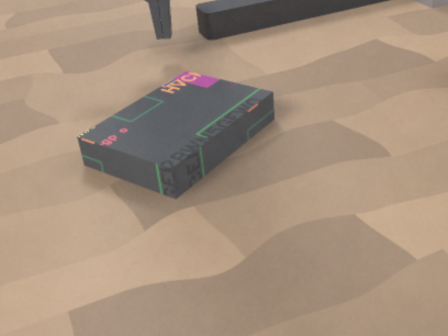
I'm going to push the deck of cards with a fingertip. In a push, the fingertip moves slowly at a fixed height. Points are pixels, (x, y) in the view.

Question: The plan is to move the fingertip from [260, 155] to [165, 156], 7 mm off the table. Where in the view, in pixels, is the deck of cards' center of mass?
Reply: [181, 127]

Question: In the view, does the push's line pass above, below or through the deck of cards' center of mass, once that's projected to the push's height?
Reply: Below it

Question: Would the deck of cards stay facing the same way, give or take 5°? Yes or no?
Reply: No
